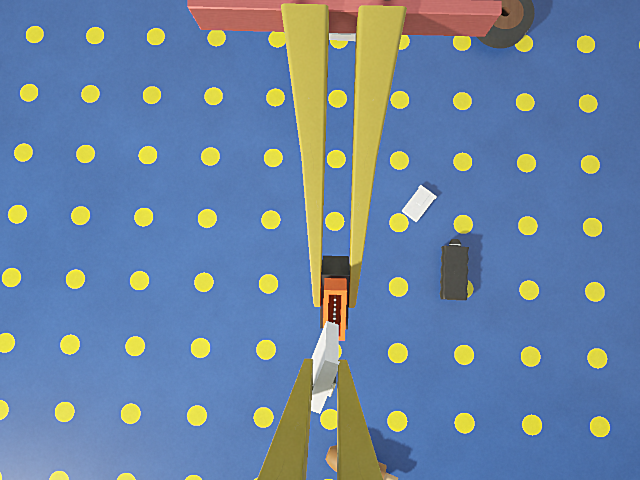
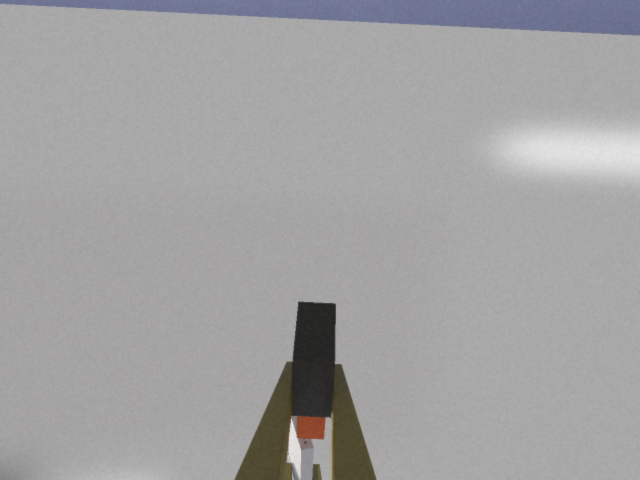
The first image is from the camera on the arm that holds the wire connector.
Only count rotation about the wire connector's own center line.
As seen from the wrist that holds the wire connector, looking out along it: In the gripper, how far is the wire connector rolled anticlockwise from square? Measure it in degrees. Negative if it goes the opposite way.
-18

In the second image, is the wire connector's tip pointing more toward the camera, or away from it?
toward

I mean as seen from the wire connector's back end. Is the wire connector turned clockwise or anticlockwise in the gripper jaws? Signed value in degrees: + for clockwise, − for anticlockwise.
18

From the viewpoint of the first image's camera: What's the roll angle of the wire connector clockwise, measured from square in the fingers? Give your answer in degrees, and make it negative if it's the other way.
18

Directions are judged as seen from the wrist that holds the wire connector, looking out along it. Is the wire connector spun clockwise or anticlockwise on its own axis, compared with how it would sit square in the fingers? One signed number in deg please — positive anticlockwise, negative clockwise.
-18
